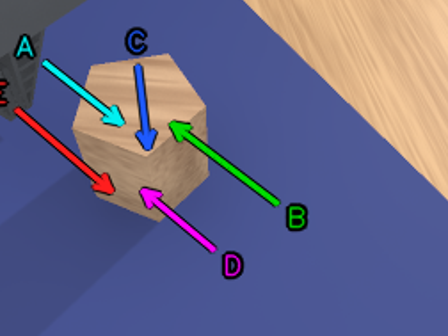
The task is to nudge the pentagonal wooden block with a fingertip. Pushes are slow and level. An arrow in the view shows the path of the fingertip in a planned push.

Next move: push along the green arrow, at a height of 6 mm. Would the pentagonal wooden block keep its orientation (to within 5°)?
No
